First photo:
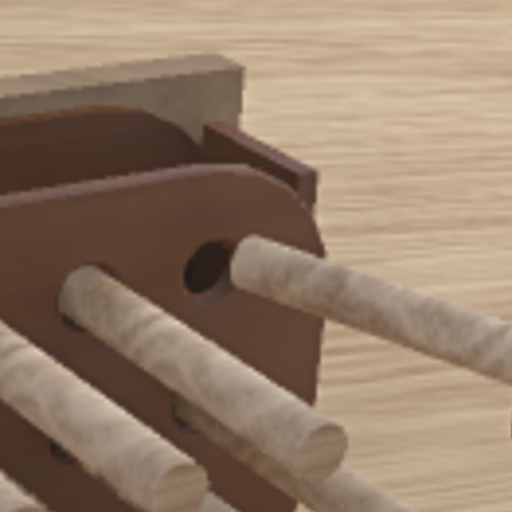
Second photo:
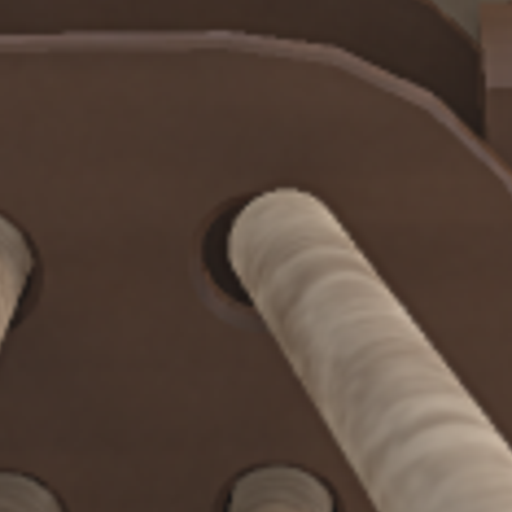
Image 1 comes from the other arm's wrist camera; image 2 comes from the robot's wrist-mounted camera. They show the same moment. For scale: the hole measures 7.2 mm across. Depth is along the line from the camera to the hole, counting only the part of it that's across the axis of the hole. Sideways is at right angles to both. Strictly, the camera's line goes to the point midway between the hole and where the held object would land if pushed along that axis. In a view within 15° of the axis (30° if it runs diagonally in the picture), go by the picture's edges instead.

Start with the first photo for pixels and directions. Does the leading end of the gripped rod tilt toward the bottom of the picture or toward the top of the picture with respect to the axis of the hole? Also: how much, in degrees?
9 deg down
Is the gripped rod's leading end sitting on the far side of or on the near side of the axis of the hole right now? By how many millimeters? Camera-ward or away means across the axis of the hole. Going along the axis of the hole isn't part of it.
0.0 mm
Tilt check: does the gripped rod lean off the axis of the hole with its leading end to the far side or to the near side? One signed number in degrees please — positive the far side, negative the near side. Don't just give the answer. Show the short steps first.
If it were straight, the gripped rod would be seen about 44° from end-on
It's seen about 55° from end-on
Its back end leans 55 - 44 = 11° to the far side, so its leading end points to the near side
Final answer: -11
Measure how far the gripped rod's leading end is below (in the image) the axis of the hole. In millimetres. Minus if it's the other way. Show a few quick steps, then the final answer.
Leading end at (247, 261), hole at (212, 272)
Gap along the axis ≈ 4.2 mm
Pushed straight in, it lands at (226, 249)
Its miss has a component of 26.8 px toward the top of the picture
Scale that way ≈ 8.52 px/mm
Offset = 26.8 / 8.52 = 3.1 mm
Final answer: -3.1
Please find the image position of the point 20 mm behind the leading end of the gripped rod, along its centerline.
(388, 311)
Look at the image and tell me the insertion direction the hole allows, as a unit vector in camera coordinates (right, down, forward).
[-0.66, -0.37, 0.66]
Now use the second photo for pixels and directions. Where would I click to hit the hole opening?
(260, 263)
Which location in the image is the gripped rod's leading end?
(284, 245)
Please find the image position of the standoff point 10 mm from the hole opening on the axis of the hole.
(250, 327)
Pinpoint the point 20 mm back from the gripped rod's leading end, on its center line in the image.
(365, 365)
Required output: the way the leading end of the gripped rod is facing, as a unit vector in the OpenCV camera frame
[-0.30, -0.47, 0.83]
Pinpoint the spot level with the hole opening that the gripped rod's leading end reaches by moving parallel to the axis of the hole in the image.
(288, 220)
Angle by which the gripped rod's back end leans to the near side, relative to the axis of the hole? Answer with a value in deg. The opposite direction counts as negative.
5
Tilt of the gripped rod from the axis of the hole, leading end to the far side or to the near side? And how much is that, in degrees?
5 deg to the far side
